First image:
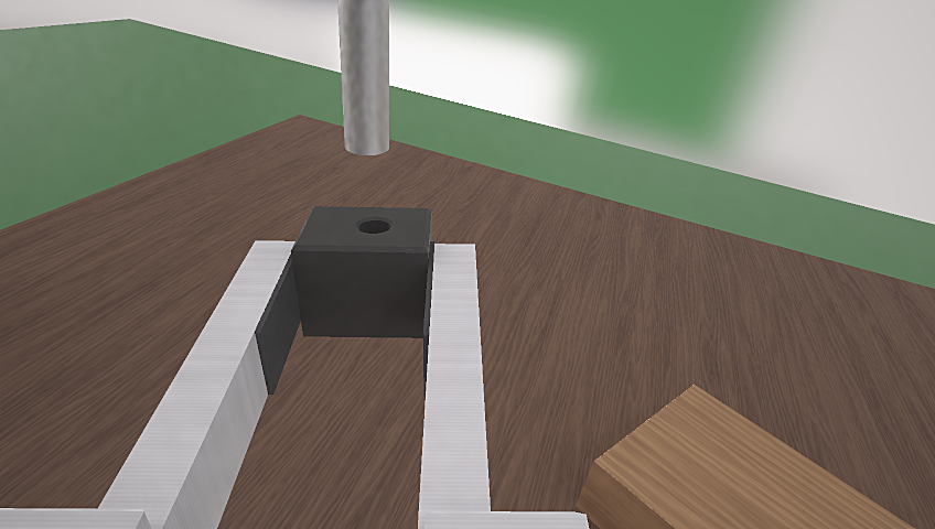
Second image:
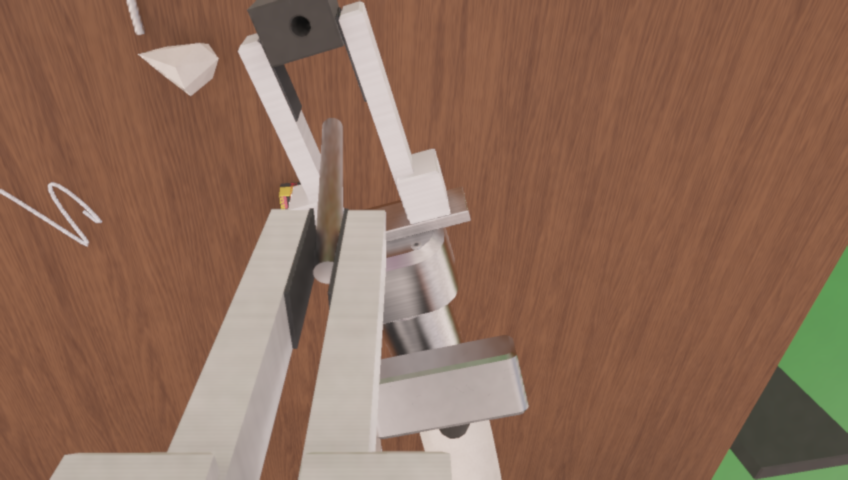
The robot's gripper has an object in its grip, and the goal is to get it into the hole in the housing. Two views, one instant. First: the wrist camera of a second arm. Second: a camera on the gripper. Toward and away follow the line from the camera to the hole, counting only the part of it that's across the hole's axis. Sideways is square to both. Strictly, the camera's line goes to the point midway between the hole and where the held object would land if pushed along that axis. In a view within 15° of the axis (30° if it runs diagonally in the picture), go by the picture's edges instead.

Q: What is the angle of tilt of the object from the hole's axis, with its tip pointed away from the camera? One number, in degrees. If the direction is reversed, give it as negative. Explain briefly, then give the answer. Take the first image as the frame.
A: Tip at [367, 146]
10 mm back along its center line: [365, 82]
If it were straight, that would be at [363, 80]
The difference has a component of 1.3 px nearer to the camera
At about 1.6 px/mm, that's 1.3 / 1.6 = 0.8 mm
Its rear end leans asin(0.8 / 10) = 5° that way, so its tip points further from the camera
Answer: 5
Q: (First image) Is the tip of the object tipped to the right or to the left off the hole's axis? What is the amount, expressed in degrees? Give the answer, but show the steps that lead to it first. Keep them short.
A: Tip at [367, 146]
10 mm back along its center line: [365, 82]
If it were straight, that would be at [363, 80]
The difference has a component of 2.3 px to the right
At about 6.91 px/mm, that's 2.3 / 6.91 = 0.3 mm
Its rear end leans asin(0.3 / 10) = 2° that way, so its tip points to the left
Answer: left, 2 degrees
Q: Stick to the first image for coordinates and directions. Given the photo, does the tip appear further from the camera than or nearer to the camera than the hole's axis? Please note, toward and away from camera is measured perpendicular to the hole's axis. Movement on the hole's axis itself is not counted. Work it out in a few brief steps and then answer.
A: The first image: tip at [367, 146], hole at [374, 224]
The second image: tip at [332, 127], hole at [300, 26]
Let g be the gap along the axis, d the offset away from the first image's camera, and s the offset to the right in the first image
s ≈ -0.4 mm
In the first image it looks 12.3 mm out along the axis: 0.9 g + 0.44 d = 12.3
In the second image it looks 24.7 mm across the axis (right is positive): -0.86 d + 0.51 s = 24.7
Solving: g = 27.8 mm, d = -29.0 mm
Answer: nearer
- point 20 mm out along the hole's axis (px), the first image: [369, 137]
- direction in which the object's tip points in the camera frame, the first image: [-0.07, 0.81, 0.58]
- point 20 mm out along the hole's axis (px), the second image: [292, 41]
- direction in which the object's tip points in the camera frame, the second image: [-0.11, -0.63, 0.77]
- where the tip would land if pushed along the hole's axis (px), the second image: [338, 98]
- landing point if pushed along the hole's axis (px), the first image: [376, 295]
